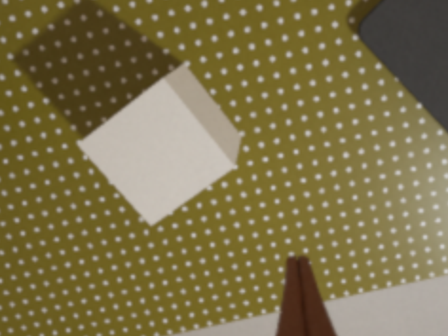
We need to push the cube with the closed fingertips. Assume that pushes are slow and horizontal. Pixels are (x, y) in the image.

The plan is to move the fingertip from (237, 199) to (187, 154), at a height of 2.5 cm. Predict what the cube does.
It slides along with almost no turn.
